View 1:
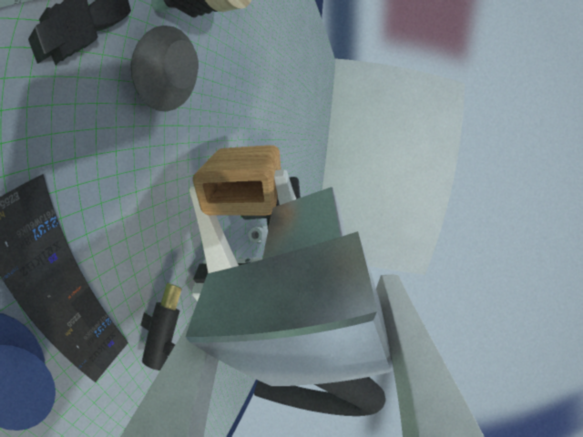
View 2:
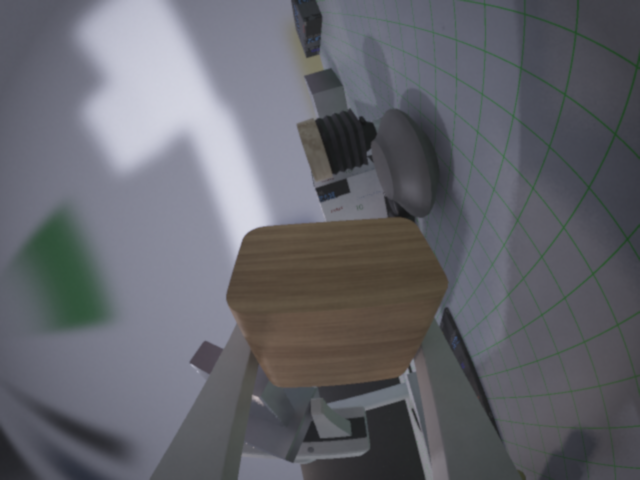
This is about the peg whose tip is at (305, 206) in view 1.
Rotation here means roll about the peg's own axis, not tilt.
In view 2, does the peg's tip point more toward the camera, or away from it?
Toward
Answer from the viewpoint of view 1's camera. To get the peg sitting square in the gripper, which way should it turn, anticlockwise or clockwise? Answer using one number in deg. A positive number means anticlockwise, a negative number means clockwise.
-22
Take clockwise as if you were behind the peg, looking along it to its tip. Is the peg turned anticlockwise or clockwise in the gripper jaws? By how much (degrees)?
22° anticlockwise
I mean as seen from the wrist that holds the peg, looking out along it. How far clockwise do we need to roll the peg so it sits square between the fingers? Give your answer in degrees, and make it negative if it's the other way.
22
